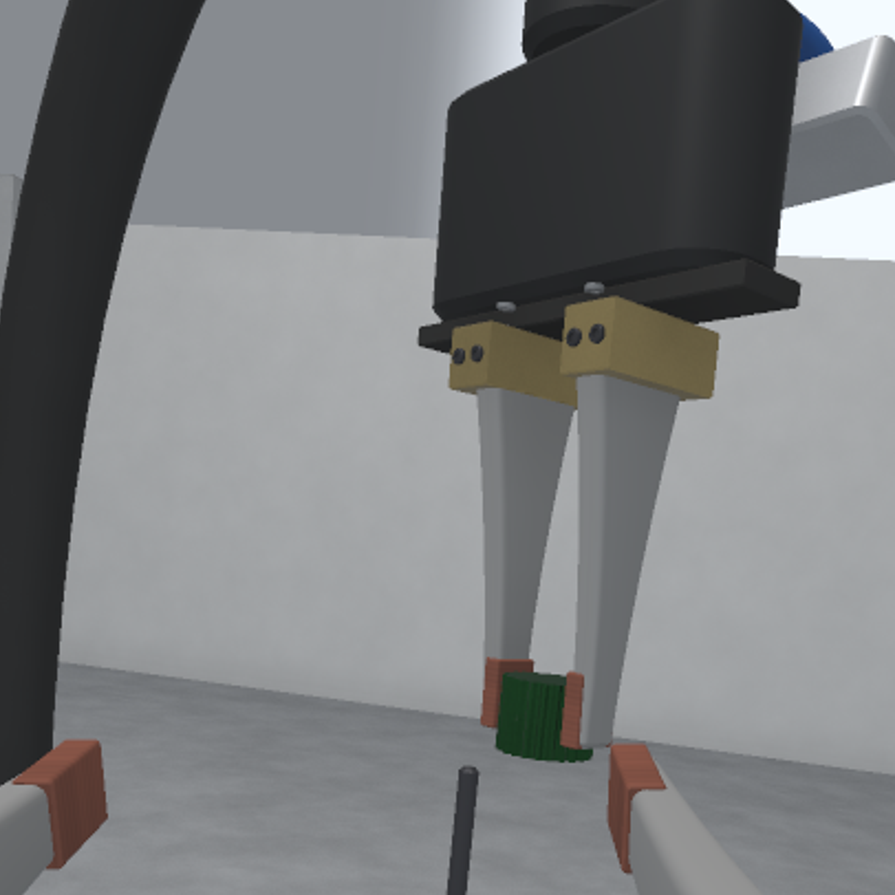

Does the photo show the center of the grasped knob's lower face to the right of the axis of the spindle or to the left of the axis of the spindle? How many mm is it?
Right, 20.1 mm
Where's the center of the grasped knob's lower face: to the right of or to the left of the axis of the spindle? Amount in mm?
Right, 20.1 mm
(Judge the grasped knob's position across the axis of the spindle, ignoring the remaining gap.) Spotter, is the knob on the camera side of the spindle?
No
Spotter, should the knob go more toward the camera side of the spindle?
Yes
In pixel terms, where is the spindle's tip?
(469, 767)
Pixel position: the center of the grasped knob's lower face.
(543, 752)
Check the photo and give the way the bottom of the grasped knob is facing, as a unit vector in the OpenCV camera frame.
[-0.10, 0.98, 0.14]
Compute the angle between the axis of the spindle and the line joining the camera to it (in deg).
78°
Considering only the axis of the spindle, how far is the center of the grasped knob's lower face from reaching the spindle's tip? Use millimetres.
2.8 mm
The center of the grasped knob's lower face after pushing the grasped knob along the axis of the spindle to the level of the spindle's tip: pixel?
(542, 761)
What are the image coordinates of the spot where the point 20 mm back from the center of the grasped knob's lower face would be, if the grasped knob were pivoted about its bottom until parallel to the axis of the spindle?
(551, 683)
